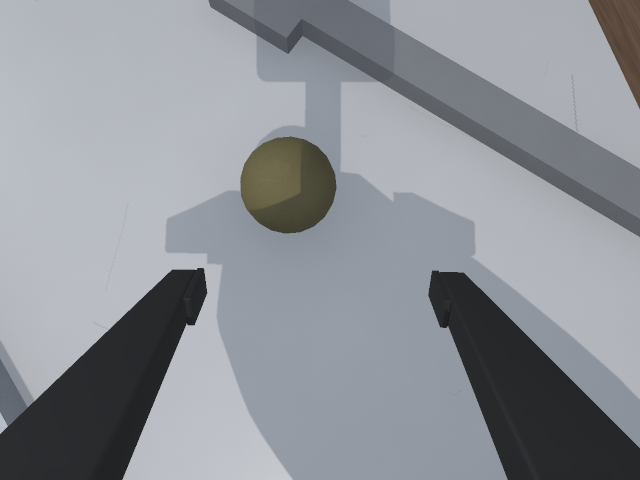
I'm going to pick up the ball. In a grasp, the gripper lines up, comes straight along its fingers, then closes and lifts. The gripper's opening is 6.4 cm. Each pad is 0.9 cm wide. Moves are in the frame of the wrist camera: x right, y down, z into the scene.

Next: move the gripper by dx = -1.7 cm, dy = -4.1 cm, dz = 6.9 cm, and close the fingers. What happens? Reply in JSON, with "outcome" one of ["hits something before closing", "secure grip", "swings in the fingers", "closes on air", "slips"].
{"outcome": "secure grip"}

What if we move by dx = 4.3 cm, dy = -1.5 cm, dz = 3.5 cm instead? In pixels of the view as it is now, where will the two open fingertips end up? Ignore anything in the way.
[347, 229] and [521, 231]
